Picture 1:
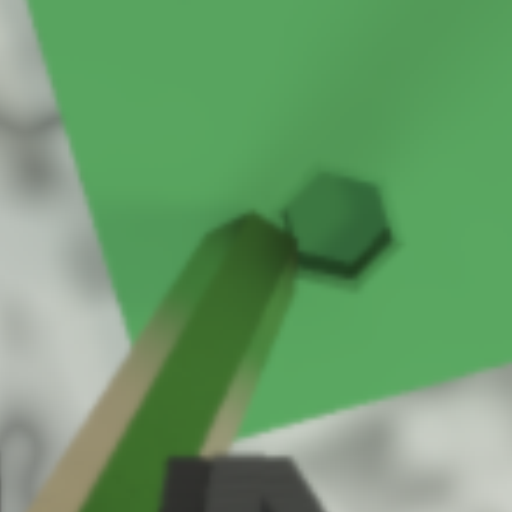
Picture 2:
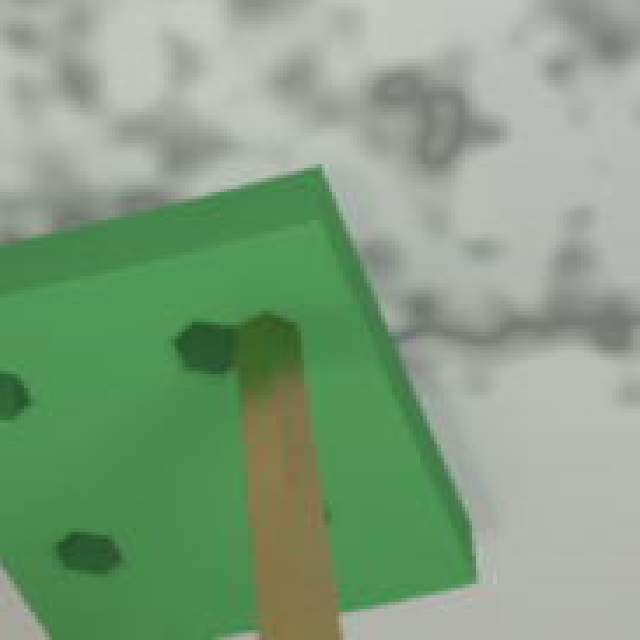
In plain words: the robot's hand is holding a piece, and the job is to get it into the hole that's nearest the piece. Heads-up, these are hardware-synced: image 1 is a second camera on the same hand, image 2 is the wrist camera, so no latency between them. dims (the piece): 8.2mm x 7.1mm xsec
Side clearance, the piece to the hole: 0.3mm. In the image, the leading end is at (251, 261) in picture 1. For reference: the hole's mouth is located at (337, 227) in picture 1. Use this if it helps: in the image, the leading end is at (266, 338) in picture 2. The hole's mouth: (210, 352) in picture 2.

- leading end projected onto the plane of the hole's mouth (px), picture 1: (251, 260)
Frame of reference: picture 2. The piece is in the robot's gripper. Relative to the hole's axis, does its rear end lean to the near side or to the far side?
near side
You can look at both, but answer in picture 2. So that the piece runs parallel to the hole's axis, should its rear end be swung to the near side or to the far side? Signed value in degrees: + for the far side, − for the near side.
5
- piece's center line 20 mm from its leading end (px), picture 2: (277, 443)
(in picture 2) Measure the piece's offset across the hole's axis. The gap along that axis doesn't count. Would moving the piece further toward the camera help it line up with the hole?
No
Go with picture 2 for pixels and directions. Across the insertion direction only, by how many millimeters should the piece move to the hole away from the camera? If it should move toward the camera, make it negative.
+3.3 mm
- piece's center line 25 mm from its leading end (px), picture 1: (206, 346)
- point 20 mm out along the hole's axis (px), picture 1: (339, 266)
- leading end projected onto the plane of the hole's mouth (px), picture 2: (266, 335)
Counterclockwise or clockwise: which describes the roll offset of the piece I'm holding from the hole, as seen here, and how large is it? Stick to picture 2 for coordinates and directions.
Clockwise, 19°.
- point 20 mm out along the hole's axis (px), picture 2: (199, 469)
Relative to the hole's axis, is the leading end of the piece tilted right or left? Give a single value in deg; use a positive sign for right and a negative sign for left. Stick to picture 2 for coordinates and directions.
-5
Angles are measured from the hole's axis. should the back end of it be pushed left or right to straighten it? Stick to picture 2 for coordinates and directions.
left
